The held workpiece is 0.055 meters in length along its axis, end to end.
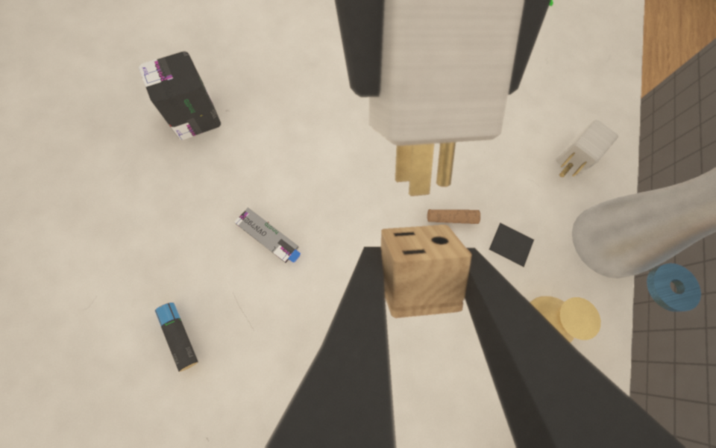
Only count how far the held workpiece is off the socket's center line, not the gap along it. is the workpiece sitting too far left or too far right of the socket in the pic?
too far left
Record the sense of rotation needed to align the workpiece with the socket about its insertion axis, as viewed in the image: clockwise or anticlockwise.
clockwise
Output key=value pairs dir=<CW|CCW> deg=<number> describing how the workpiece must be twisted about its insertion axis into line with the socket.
dir=CW deg=6
